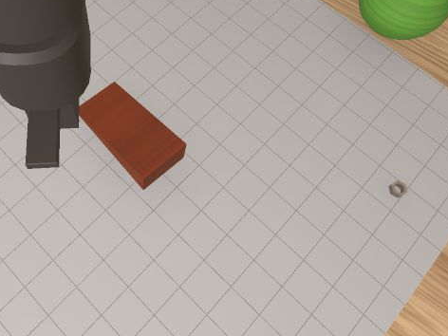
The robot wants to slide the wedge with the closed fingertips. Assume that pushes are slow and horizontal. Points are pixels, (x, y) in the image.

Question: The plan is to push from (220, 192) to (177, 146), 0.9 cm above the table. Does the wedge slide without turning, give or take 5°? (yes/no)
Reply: no
